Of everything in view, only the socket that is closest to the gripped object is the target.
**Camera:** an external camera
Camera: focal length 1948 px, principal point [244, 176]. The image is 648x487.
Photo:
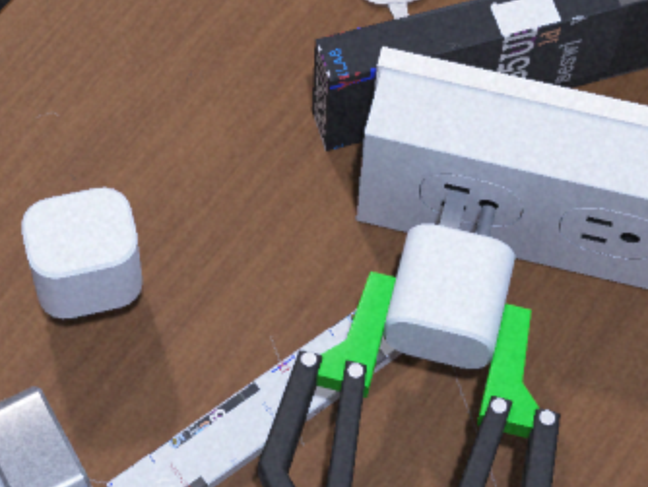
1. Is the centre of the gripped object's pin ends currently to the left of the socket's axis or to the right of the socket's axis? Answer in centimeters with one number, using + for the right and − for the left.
0.04

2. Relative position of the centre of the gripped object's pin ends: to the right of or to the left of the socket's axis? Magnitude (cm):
0.04 cm right

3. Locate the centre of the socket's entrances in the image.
[470, 200]

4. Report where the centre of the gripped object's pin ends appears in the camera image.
[471, 203]

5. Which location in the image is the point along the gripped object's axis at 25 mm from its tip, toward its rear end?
[455, 271]

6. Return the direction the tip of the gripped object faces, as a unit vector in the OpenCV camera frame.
[0.26, -0.86, 0.44]

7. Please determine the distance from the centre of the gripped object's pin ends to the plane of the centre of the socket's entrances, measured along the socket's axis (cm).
0.11

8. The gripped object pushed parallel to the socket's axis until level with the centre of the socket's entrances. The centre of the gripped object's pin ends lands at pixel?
[472, 200]
